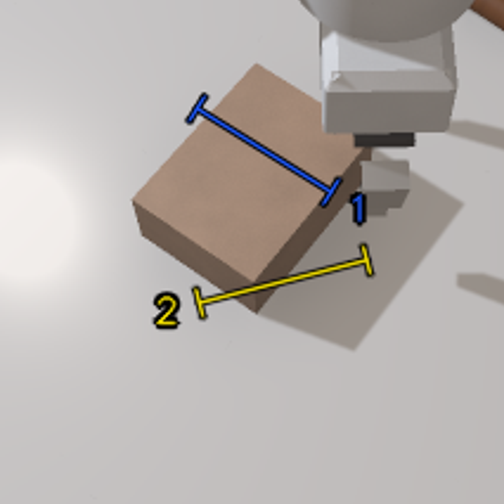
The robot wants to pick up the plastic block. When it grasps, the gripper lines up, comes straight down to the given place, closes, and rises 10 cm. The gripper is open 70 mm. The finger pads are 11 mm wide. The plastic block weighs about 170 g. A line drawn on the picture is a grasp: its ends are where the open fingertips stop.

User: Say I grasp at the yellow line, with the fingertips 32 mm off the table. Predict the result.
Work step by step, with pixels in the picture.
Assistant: Open fingertips: (199, 302) and (366, 260)
Way in: clear.
The fingers overlap it by 3 mm from their tips.
They meet a corner or a slope.
That's too steep for friction to hold.
Answer: It slips out as the fingers close.
